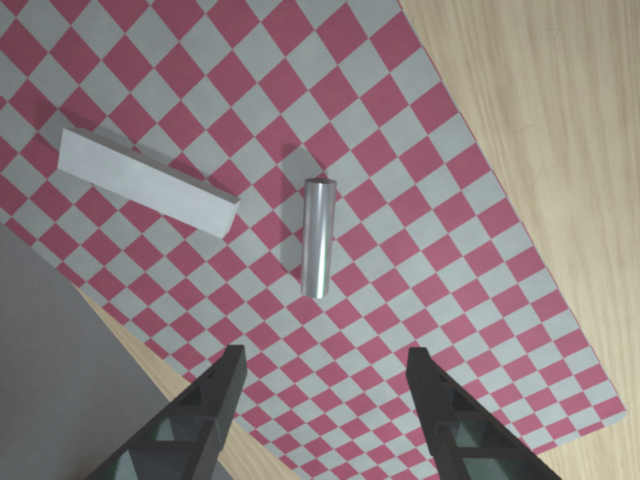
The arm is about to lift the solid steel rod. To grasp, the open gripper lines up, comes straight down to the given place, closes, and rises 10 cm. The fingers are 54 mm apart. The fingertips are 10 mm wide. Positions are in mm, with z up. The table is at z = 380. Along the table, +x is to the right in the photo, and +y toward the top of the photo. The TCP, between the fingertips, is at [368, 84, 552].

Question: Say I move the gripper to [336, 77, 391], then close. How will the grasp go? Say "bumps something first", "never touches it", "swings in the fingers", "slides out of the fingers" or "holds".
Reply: bumps something first

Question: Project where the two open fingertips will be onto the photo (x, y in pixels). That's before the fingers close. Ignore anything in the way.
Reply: [257, 228] and [320, 228]

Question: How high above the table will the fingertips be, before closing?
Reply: 11 mm

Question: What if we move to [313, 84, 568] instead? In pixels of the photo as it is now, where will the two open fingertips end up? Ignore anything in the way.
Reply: [46, 395] and [228, 399]

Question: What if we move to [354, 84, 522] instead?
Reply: [230, 308] and [356, 309]
